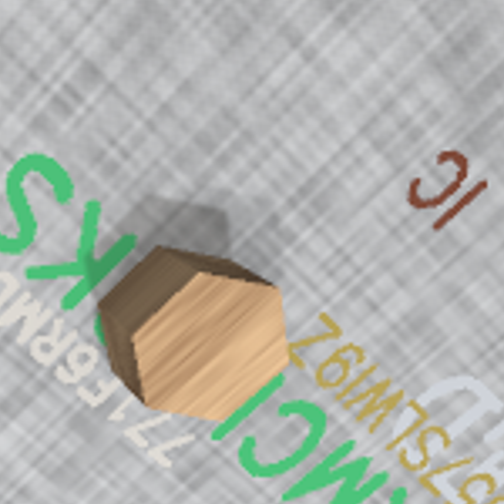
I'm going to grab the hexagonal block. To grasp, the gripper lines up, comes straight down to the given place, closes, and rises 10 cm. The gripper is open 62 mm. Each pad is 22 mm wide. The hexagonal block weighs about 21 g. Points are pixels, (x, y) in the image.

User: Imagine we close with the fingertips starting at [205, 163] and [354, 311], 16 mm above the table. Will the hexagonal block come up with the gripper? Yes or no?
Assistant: No
